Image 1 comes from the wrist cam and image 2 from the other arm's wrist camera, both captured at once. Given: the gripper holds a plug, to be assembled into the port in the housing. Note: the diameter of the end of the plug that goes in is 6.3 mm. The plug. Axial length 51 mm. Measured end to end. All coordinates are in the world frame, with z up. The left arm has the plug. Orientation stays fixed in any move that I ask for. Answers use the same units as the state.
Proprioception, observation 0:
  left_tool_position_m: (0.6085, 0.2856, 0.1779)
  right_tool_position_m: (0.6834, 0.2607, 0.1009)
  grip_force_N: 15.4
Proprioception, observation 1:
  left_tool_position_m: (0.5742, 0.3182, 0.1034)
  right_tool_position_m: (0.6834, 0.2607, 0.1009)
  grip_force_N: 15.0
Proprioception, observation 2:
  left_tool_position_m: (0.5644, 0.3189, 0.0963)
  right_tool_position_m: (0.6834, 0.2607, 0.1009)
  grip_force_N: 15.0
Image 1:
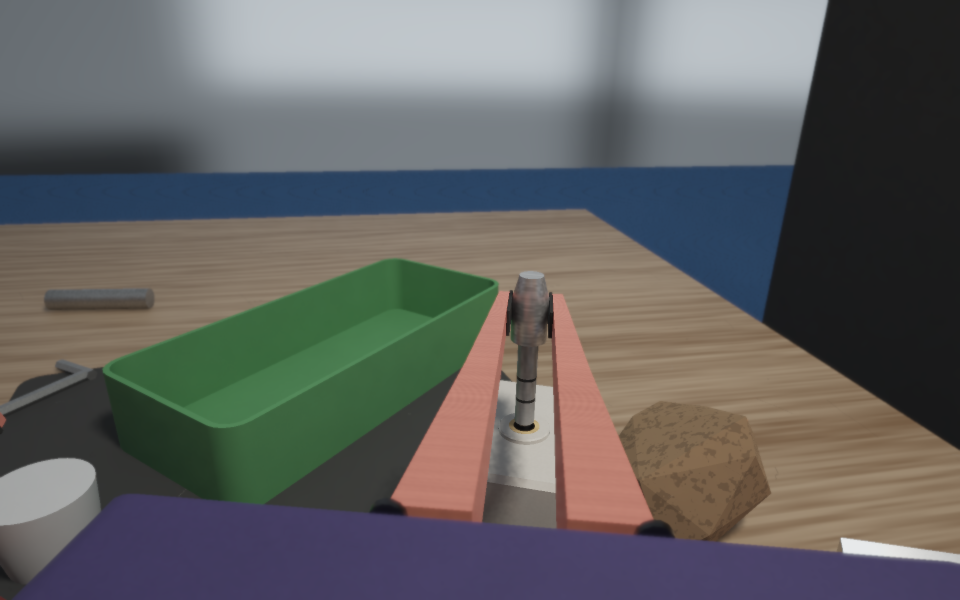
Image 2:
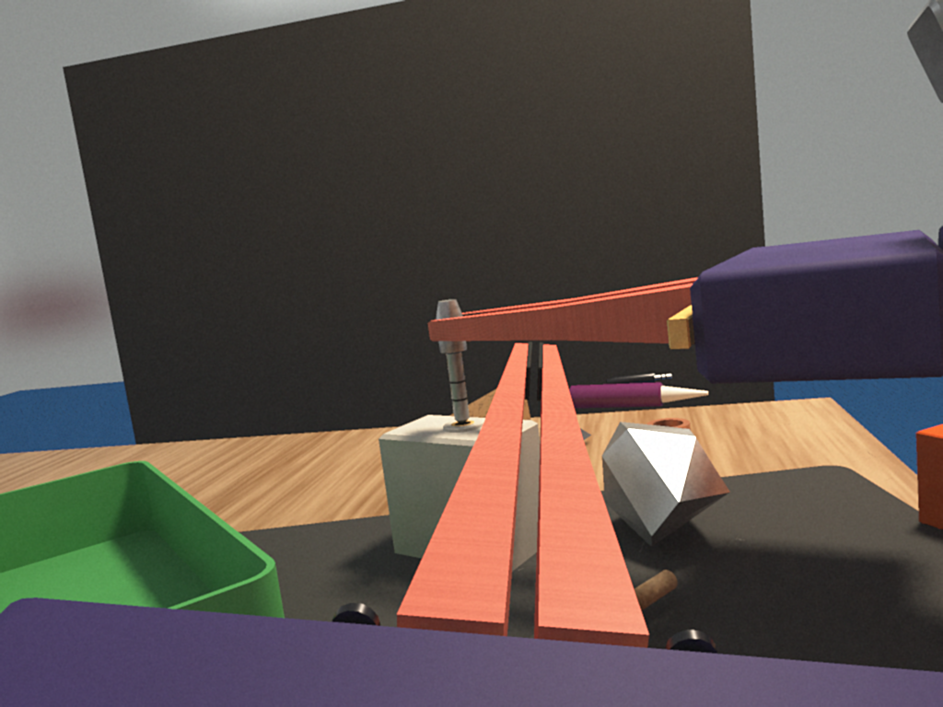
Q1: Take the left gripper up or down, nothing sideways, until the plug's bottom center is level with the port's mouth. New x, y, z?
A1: (0.5644, 0.3189, 0.0951)
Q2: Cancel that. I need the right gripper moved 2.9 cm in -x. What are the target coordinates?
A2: (0.6544, 0.2607, 0.1009)
